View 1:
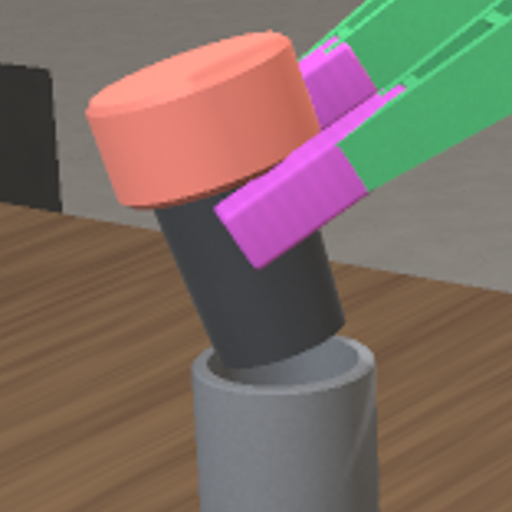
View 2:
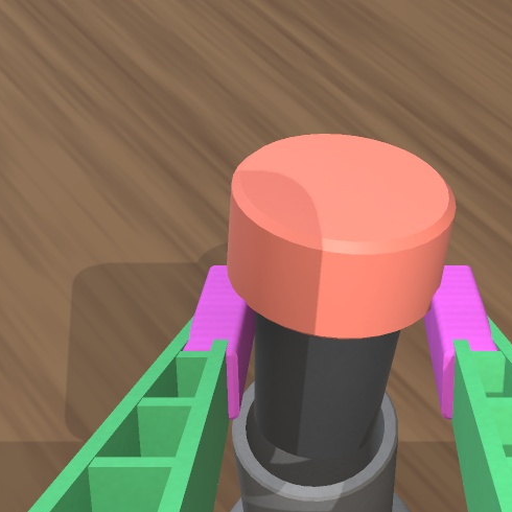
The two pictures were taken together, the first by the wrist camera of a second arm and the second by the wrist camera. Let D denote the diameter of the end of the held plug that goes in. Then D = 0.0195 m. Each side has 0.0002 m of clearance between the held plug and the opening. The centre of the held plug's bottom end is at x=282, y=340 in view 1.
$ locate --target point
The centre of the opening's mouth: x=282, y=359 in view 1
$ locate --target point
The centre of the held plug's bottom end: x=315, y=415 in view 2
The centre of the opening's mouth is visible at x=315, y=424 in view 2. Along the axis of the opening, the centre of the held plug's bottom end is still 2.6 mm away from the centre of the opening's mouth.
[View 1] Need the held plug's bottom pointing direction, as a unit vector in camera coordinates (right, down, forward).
[0.34, 0.90, 0.28]
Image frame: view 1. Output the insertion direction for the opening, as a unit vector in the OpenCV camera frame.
[0.06, 0.93, 0.36]
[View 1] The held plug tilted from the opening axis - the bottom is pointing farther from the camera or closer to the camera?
Closer
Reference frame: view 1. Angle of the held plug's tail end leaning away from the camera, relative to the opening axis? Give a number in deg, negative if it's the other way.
2.8
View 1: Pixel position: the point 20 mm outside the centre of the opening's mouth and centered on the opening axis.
x=275, y=212
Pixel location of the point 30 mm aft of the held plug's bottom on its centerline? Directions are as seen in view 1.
x=205, y=126
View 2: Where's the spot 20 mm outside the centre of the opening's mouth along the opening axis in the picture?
x=312, y=342
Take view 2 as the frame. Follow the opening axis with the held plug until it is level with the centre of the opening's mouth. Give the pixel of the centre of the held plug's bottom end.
x=316, y=425
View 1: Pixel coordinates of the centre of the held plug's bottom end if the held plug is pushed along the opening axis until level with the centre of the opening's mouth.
x=283, y=359
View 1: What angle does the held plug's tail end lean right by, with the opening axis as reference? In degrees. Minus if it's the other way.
-16.3
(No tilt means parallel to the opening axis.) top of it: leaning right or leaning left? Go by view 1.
left
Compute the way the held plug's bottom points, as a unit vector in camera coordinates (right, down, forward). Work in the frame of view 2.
[-0.11, 0.81, 0.58]
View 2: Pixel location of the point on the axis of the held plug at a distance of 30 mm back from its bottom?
x=338, y=237
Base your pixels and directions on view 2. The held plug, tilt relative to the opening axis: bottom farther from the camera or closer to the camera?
Closer
